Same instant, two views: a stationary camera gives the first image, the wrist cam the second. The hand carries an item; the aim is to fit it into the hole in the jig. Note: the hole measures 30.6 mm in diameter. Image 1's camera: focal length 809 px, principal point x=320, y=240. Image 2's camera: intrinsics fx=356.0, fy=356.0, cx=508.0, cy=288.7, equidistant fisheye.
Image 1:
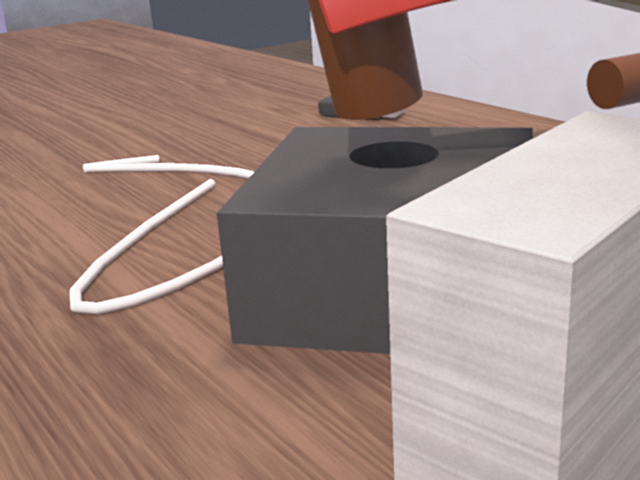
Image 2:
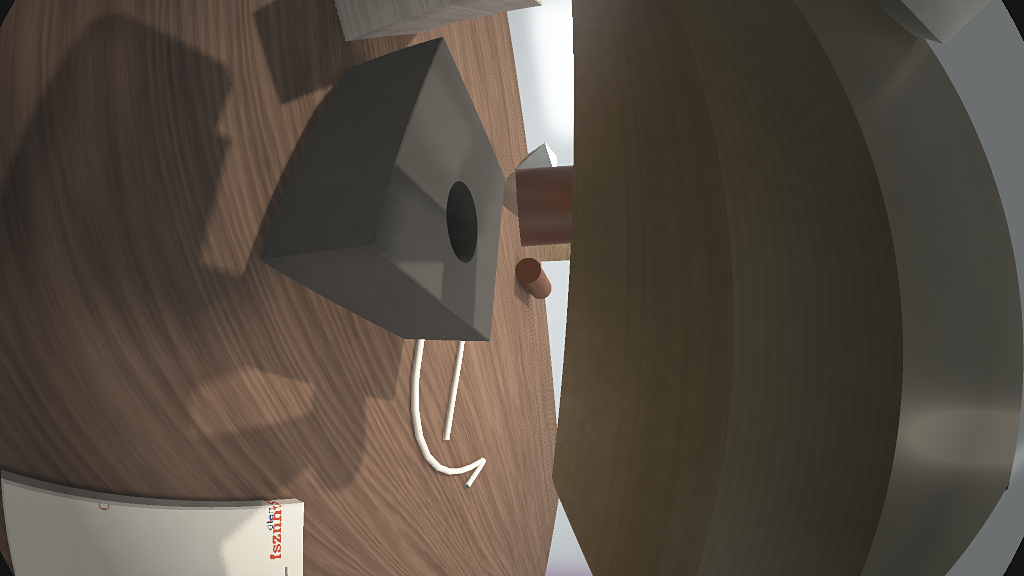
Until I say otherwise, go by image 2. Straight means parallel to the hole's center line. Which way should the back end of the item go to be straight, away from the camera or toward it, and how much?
Toward the camera, 11 degrees.
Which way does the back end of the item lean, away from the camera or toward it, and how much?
Away from the camera, 11 degrees.
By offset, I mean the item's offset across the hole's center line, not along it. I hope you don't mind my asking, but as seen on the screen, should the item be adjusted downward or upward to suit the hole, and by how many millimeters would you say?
Downward, 3 mm
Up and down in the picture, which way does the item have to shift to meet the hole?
Down
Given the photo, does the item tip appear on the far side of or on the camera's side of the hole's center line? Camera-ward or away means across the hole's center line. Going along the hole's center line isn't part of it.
Far side
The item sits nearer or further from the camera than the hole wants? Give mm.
Further, 7 mm.
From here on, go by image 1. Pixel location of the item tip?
x=378, y=102
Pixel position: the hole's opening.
x=393, y=154
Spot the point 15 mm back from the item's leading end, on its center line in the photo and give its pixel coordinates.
x=368, y=57
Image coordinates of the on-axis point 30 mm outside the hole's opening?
x=391, y=66
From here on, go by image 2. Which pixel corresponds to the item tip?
x=518, y=207
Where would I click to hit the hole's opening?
x=463, y=221
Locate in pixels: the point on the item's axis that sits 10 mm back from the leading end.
x=545, y=205
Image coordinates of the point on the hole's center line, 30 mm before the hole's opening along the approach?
x=544, y=215
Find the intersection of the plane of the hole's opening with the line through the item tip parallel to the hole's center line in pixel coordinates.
x=469, y=212
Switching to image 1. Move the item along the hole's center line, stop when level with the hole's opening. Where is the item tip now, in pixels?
x=380, y=160
